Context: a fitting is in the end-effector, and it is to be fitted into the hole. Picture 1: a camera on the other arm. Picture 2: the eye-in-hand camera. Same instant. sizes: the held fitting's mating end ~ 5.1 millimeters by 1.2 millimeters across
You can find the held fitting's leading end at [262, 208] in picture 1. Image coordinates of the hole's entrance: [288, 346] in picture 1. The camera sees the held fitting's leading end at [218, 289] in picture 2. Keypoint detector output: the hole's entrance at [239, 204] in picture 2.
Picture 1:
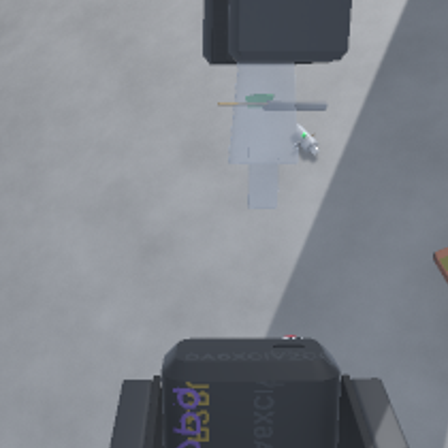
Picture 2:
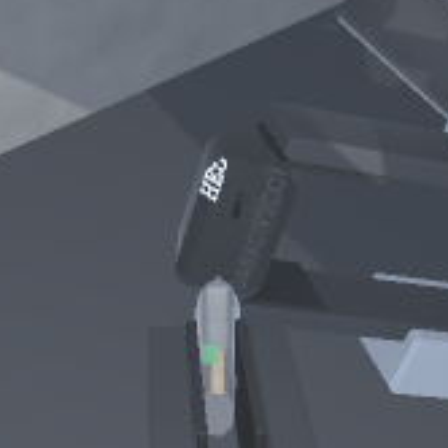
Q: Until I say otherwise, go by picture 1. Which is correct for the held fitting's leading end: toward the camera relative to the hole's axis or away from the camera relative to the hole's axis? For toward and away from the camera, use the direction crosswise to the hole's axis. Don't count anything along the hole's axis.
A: Away

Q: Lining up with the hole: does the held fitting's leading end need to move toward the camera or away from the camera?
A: Toward

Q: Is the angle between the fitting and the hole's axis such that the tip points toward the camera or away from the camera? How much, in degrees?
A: Toward, 1°

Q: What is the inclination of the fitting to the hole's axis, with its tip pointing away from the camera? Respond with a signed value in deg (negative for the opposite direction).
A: -1

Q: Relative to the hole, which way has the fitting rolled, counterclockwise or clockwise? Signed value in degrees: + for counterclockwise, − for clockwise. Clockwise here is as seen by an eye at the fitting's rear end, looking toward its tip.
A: 18

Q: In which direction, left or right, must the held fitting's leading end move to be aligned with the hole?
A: Right

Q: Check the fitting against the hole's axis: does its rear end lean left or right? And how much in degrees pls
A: Right, 1°
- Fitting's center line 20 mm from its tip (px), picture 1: [266, 77]
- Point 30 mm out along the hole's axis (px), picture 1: [292, 162]
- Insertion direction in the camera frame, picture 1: [0.02, 0.97, 0.26]
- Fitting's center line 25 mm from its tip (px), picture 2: [217, 389]
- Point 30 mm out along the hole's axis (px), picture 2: [243, 296]
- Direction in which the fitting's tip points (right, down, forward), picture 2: [0.12, -0.48, 0.87]
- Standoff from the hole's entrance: 23 mm
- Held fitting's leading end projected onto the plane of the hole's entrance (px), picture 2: [218, 222]
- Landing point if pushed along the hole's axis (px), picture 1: [261, 341]

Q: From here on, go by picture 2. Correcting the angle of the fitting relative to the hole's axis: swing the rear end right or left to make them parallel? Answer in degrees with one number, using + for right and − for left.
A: 0
